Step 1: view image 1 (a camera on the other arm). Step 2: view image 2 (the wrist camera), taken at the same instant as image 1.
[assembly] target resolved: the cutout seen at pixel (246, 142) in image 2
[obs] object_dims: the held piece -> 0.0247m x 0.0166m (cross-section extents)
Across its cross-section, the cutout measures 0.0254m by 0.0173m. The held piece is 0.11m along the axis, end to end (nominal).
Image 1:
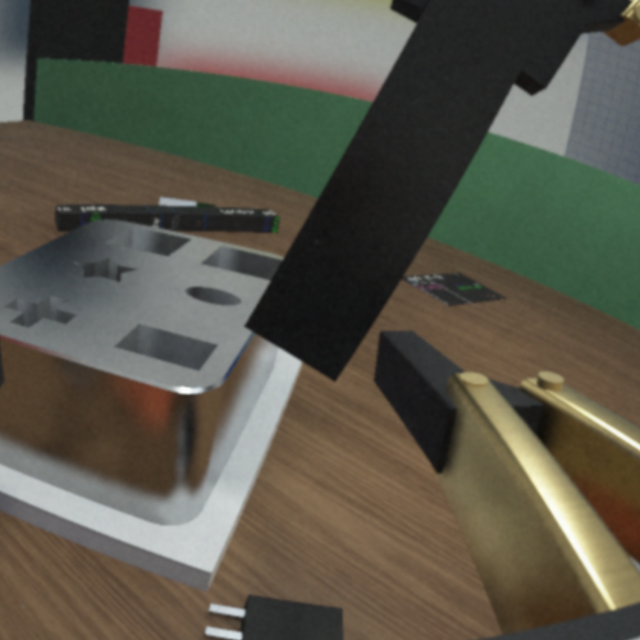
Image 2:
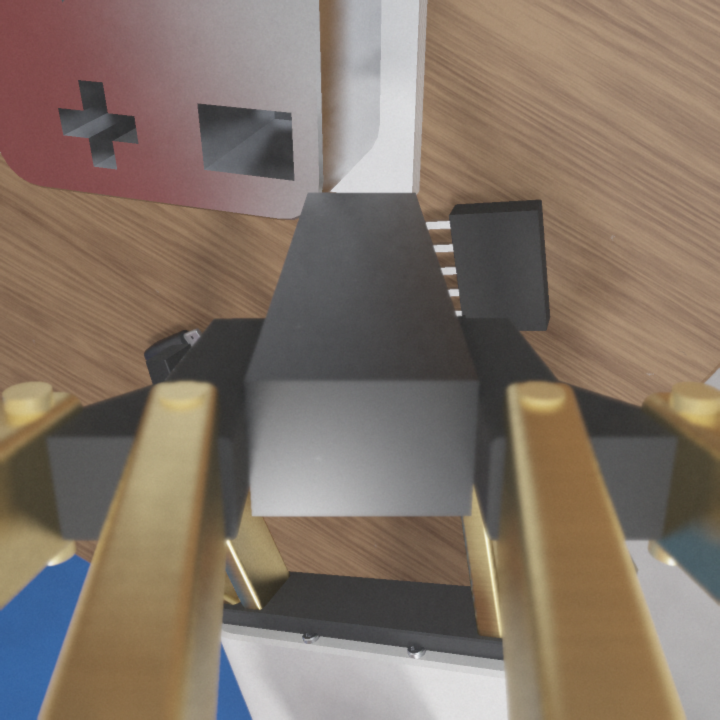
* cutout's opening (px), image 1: (167, 345)
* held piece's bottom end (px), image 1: (292, 345)
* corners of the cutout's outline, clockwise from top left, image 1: (113, 346), (139, 323), (218, 344), (199, 371)
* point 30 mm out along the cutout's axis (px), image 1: (178, 246)
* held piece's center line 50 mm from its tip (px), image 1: (400, 165)
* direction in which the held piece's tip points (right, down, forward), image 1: [-0.46, 0.81, 0.36]
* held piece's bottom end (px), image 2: (361, 228)
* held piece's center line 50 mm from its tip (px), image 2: (361, 291)
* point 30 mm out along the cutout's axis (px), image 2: (189, 183)
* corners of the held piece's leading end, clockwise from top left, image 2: (307, 192), (415, 192), (413, 262), (309, 263)
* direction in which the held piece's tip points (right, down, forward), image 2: [0.00, -0.37, 0.93]
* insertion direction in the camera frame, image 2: [0.31, -0.52, 0.80]
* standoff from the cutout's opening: 16.0 mm
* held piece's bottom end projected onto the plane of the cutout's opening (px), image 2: (381, 203)
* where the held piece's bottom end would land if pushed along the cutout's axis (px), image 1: (280, 400)

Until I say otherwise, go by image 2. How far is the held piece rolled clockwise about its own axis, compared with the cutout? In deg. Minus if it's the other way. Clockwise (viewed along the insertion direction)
-2

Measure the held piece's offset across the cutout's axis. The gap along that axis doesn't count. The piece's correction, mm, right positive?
-35.8 mm

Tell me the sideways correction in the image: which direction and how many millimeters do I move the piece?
Left, 35.8 mm

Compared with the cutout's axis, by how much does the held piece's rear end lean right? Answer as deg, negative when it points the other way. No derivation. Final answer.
18

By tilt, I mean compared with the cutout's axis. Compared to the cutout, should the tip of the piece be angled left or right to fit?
Right.

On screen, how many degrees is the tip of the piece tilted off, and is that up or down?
11°, down

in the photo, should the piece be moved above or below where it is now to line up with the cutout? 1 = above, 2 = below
1

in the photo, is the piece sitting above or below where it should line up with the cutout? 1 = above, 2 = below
2

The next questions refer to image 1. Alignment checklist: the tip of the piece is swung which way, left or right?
left
